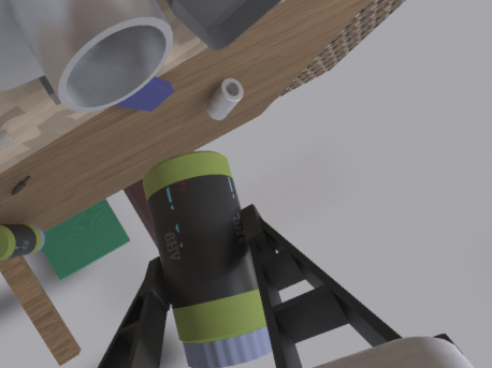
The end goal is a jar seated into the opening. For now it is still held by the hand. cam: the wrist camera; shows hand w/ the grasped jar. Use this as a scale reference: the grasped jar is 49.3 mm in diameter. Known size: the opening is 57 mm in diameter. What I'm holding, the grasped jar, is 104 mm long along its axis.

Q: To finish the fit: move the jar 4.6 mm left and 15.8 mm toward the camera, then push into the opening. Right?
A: Not yet. Swing the jar's rear end 15° right and 13° away from the camera, pivoting on its leading end. Then make that move, and slide it straight in.
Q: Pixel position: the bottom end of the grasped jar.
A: (184, 170)
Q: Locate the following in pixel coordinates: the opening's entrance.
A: (117, 71)
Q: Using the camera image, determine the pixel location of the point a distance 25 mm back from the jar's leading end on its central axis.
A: (195, 212)
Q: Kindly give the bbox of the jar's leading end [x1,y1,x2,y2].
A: [145, 150, 223, 186]
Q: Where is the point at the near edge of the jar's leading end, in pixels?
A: (179, 154)
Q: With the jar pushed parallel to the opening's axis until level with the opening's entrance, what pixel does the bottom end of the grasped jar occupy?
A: (132, 79)
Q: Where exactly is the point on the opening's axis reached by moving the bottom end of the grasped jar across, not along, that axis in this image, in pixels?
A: (175, 171)
